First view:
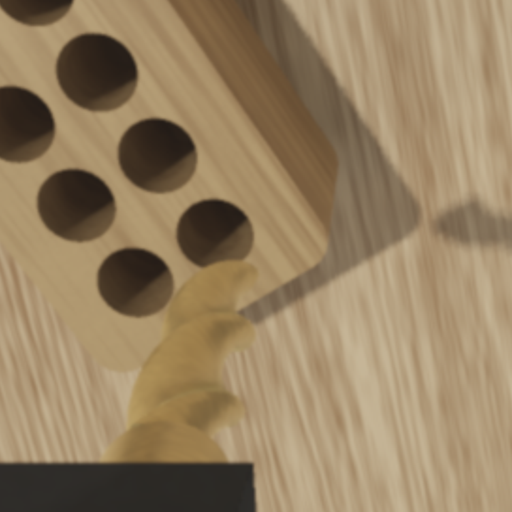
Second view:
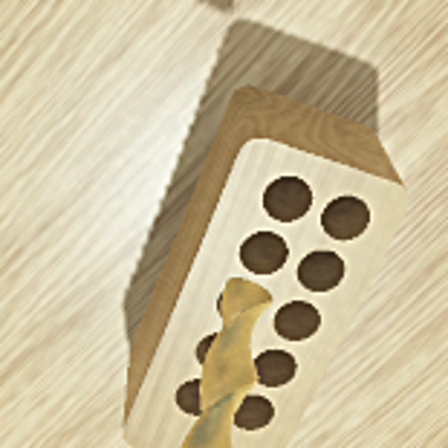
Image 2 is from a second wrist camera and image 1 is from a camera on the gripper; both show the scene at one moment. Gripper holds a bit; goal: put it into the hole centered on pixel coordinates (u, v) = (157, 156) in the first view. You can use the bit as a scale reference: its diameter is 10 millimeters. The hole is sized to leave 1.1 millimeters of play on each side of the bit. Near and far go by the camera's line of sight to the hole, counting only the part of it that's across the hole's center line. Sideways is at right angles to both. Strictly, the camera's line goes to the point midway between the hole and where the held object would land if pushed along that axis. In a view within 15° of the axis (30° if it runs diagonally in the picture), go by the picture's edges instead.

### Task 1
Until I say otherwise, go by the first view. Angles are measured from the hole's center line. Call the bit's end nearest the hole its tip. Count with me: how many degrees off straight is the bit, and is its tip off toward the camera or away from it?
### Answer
11 degrees, away from the camera.
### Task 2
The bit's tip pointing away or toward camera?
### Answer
away
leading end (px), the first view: (221, 288)
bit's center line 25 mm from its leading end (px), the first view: (205, 344)
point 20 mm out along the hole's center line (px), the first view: (131, 199)
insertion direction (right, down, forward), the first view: [-0.04, -0.35, 0.94]
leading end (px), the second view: (249, 290)
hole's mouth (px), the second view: (263, 253)
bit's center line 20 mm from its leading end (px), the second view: (236, 349)
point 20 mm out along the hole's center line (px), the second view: (270, 294)
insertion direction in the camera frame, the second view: [0.04, -0.32, 0.95]
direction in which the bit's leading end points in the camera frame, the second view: [0.22, -0.37, 0.90]
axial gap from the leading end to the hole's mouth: 43.0 mm
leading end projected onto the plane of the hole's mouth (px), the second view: (238, 200)
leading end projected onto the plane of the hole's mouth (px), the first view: (258, 177)
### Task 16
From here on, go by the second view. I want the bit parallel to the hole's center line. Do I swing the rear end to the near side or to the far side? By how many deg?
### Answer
1 deg to the near side
